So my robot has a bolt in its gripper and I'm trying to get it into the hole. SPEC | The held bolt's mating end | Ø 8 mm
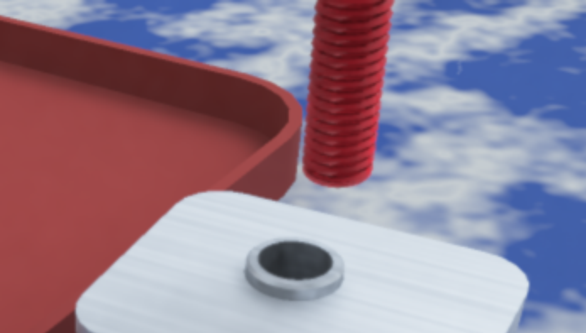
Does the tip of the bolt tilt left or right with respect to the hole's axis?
Right
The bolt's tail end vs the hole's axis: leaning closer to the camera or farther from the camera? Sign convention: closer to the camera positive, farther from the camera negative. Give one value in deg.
4
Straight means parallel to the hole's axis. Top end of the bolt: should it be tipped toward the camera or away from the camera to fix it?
away
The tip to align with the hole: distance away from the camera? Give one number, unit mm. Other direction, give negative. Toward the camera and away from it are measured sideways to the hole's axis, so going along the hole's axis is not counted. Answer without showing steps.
-1.5
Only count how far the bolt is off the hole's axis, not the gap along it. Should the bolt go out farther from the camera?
No
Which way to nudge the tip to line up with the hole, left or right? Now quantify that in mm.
Left, 3.4 mm
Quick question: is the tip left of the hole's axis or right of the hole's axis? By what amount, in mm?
Right, 3.4 mm
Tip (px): (336, 171)
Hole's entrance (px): (295, 260)
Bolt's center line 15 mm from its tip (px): (349, 46)
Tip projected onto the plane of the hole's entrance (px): (325, 256)
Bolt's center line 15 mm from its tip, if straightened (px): (353, 42)
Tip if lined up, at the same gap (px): (305, 174)
